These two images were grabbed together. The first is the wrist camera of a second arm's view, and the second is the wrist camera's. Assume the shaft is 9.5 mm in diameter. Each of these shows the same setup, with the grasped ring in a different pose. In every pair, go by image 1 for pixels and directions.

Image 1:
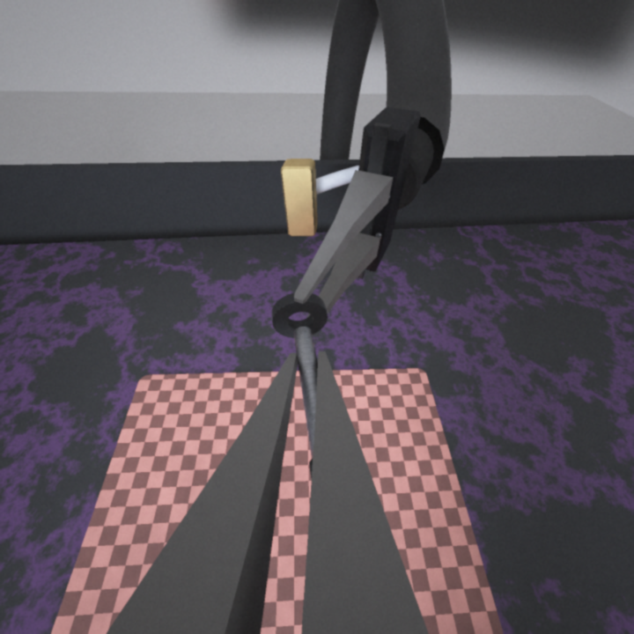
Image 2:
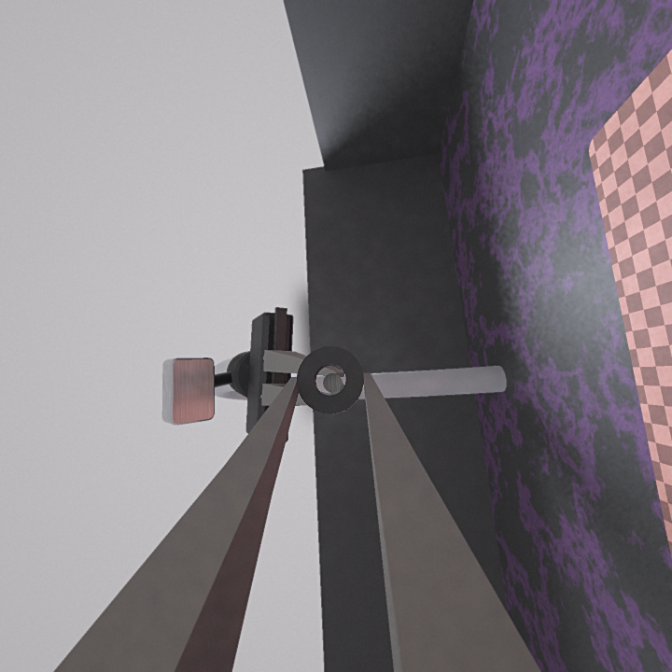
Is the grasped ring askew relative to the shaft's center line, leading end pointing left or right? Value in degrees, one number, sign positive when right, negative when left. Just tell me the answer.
0
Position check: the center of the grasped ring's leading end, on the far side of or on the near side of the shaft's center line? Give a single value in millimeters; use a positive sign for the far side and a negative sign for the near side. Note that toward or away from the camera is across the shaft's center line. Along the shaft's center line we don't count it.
0.0
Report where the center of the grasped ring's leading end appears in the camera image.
(300, 321)
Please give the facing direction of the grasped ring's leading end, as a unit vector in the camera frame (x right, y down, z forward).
[0.16, 0.74, -0.65]

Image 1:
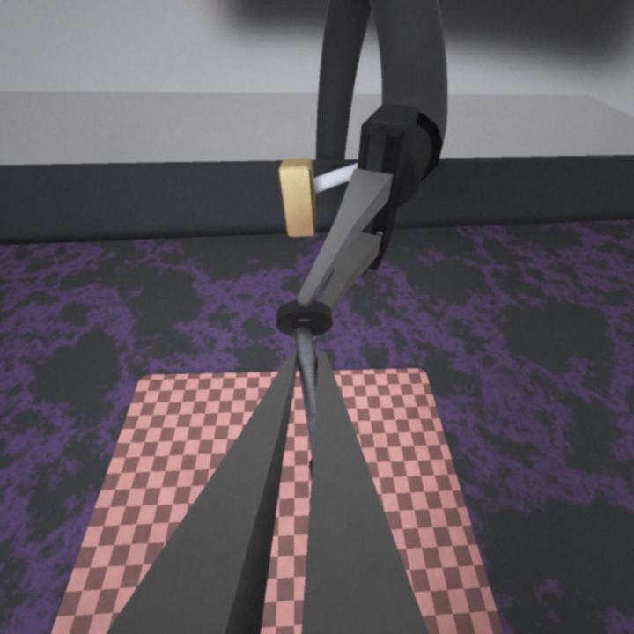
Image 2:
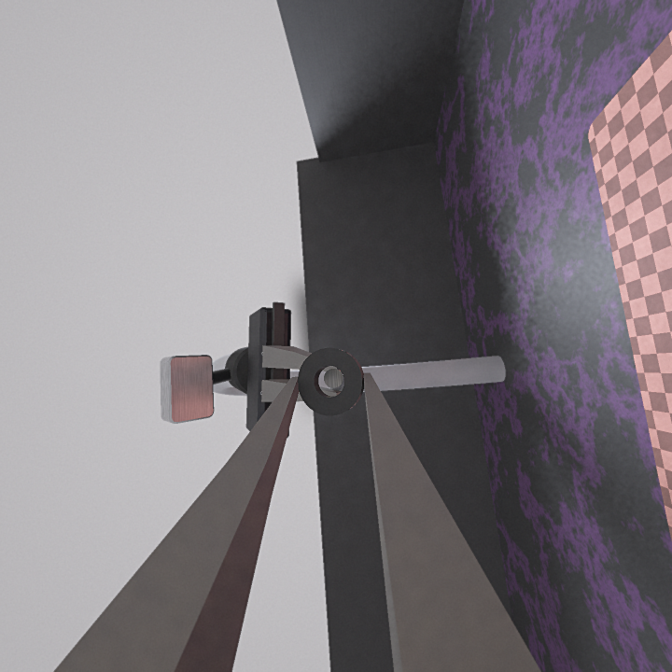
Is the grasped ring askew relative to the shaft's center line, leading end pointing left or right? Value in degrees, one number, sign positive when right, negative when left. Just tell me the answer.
-7
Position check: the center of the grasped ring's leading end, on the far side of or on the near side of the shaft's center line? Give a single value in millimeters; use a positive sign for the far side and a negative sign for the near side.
0.2
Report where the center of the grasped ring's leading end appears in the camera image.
(304, 325)
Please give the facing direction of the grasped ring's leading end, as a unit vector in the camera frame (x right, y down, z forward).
[0.05, 0.87, -0.49]

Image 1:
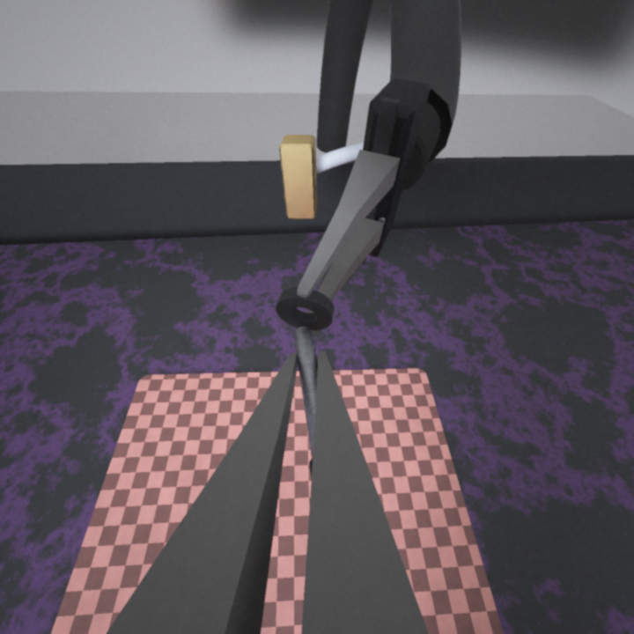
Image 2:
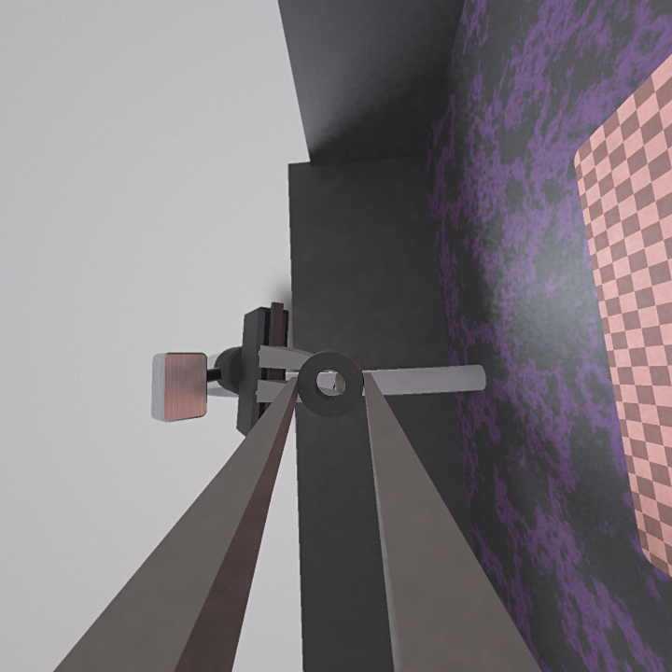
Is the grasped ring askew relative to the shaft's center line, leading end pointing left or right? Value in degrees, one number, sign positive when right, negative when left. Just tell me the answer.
-22
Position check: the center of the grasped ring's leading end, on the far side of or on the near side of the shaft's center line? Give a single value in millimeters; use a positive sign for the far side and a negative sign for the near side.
-6.3
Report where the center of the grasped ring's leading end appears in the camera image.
(303, 315)
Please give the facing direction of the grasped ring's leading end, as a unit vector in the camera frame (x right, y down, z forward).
[-0.20, 0.82, -0.53]

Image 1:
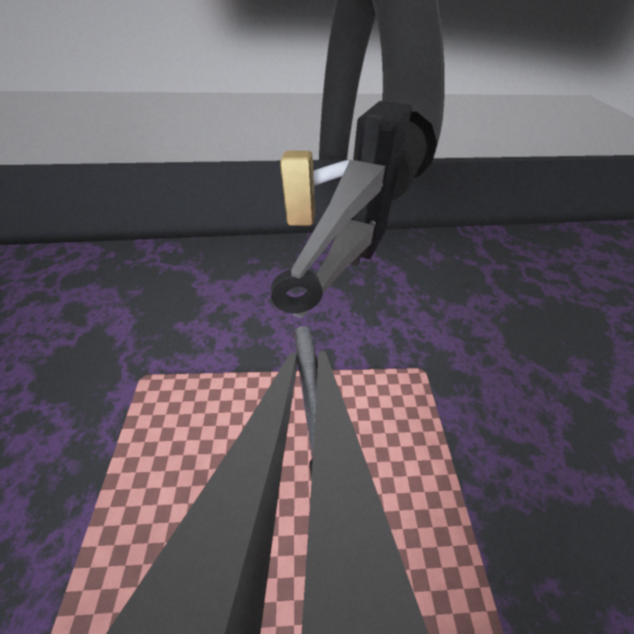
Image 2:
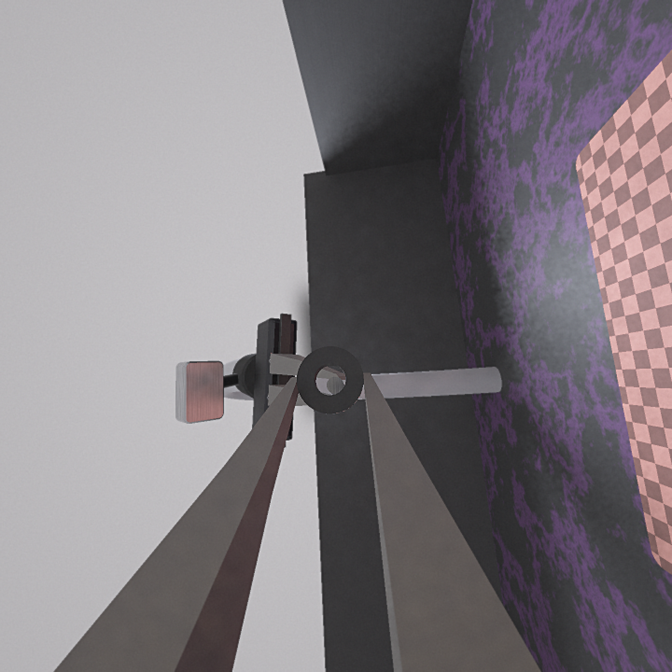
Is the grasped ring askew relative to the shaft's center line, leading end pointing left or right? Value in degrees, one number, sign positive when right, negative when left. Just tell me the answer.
0
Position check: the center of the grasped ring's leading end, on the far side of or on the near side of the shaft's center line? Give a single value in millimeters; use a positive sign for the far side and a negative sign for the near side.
0.1
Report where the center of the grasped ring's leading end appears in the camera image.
(297, 296)
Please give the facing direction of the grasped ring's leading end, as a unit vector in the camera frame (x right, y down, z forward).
[0.17, 0.74, -0.66]

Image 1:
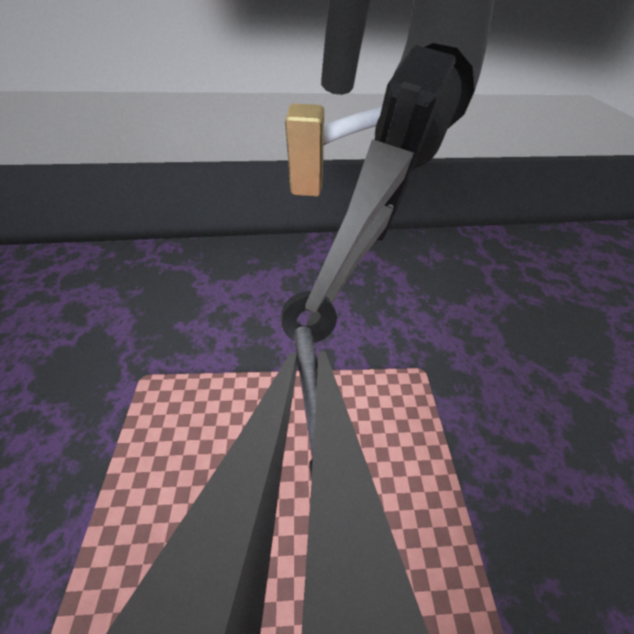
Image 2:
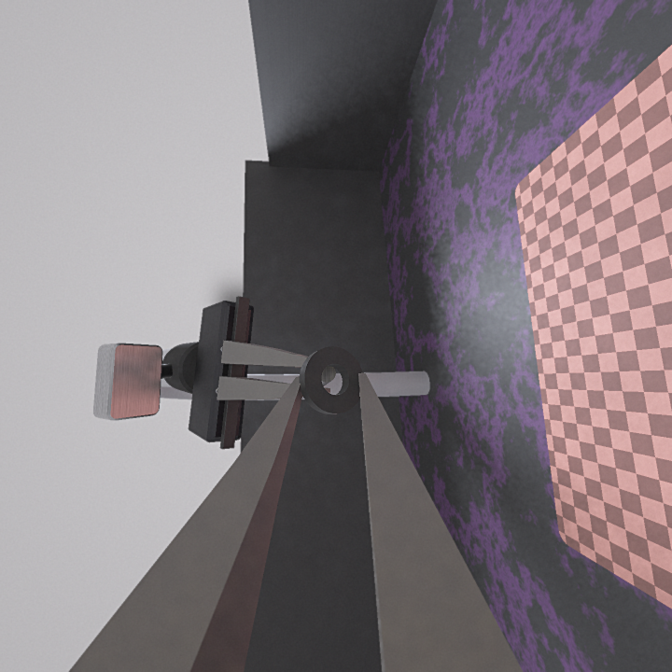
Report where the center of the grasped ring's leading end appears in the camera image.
(309, 321)
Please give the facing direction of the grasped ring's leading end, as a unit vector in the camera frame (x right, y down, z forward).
[0.16, 0.51, -0.84]

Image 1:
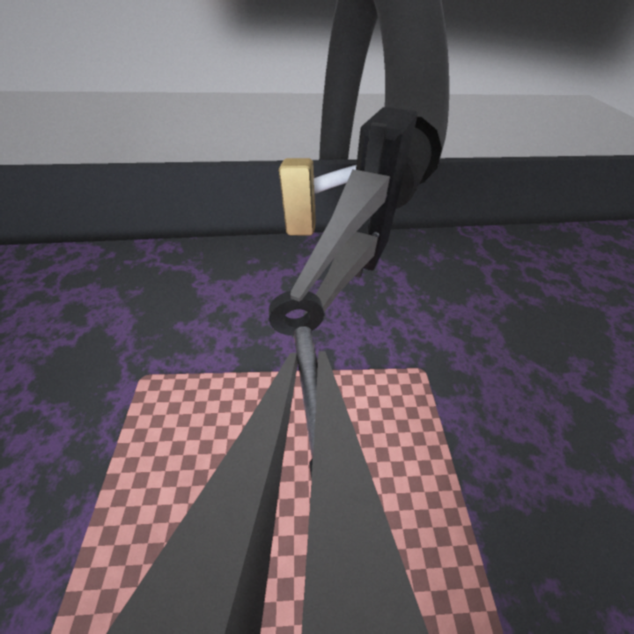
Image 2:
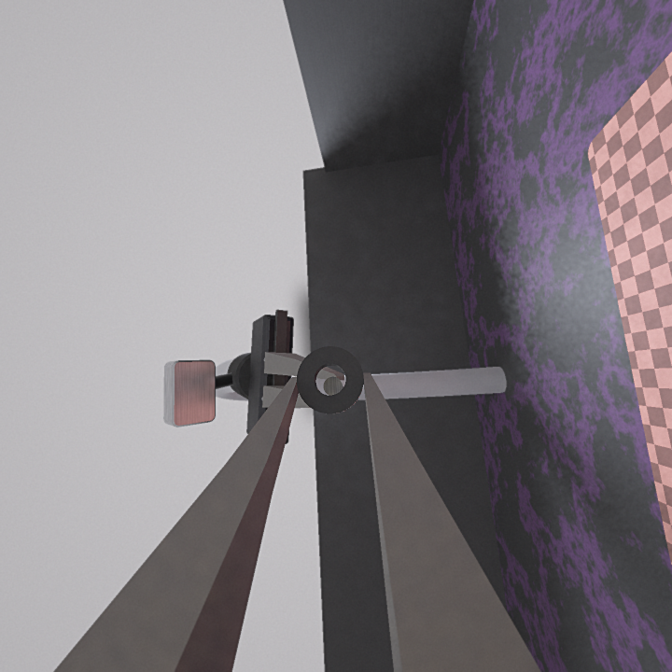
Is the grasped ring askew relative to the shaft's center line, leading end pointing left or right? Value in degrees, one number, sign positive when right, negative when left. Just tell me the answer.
0
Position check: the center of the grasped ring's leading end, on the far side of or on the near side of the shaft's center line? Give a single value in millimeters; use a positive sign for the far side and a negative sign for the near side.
0.0
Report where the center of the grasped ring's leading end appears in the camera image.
(297, 318)
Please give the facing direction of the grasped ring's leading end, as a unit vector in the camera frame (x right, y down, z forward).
[0.16, 0.74, -0.65]
